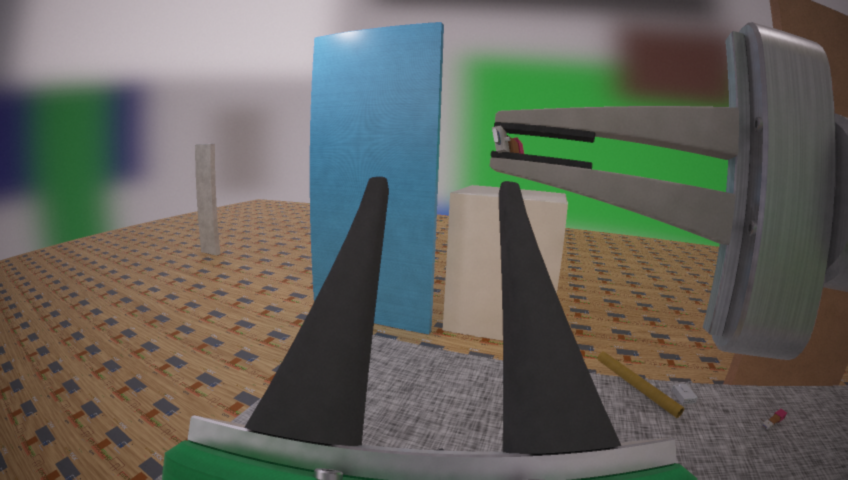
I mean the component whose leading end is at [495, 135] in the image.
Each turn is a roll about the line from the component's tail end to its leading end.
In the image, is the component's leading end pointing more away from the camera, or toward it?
toward
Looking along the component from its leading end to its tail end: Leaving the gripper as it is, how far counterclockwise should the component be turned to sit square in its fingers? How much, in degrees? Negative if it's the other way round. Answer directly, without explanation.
-16
